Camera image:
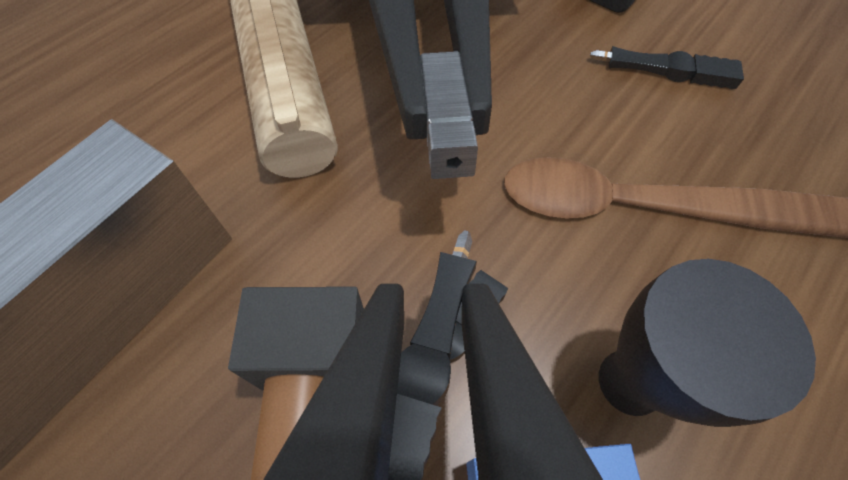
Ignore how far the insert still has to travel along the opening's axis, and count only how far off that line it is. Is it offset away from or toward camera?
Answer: Away
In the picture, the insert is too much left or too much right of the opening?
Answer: Too much right
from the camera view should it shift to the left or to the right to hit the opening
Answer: to the left
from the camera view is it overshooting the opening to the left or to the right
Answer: to the right
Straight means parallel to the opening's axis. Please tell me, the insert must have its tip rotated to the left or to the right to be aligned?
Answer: To the left.
